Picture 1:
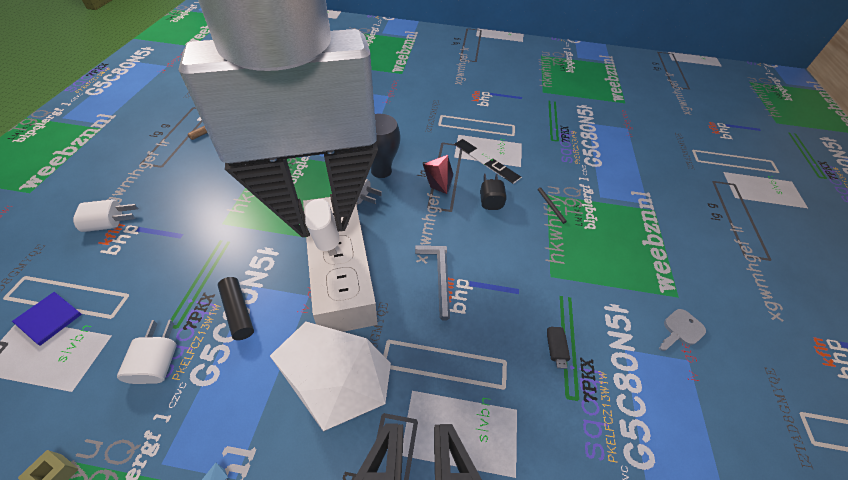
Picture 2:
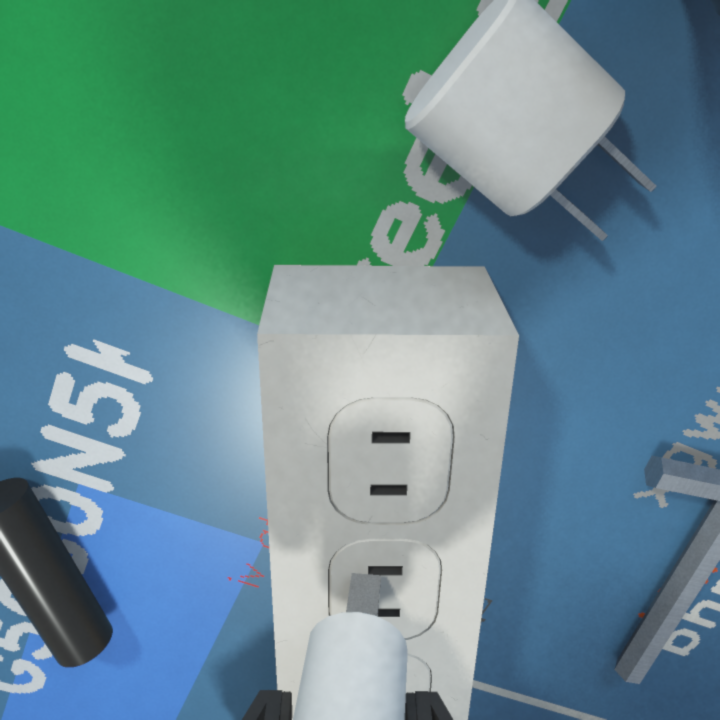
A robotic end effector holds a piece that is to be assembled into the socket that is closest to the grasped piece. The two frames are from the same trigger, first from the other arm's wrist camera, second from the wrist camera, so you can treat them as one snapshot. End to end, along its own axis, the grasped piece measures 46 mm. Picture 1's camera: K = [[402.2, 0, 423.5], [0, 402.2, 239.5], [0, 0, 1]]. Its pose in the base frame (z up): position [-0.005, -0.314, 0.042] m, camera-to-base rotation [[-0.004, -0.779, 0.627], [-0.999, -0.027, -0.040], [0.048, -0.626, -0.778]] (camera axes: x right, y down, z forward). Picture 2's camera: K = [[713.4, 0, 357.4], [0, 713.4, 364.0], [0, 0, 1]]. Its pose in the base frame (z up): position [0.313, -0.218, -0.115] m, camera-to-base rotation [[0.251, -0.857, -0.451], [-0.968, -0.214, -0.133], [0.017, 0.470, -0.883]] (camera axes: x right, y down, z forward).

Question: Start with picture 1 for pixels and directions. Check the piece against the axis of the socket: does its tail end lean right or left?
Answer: Left
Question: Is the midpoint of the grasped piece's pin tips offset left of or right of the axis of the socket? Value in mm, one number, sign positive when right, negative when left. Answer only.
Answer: -4.1
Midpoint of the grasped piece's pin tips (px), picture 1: [332, 248]
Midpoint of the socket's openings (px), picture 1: [337, 249]
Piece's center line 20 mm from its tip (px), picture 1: [326, 234]
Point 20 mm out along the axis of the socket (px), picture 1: [334, 234]
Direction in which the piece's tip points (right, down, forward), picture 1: [0.07, 0.60, 0.80]
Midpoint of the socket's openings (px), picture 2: [384, 592]
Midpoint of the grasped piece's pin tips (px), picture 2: [365, 596]
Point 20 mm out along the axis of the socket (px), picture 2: [389, 668]
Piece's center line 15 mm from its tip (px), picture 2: [359, 653]
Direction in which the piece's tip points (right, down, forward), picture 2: [0.10, -0.47, 0.88]
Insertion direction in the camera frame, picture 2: [-0.02, -0.47, 0.88]
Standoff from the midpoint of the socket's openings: 1.5 mm
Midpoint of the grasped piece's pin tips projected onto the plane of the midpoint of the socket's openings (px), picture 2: [365, 591]
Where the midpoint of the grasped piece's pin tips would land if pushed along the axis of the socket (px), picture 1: [332, 250]
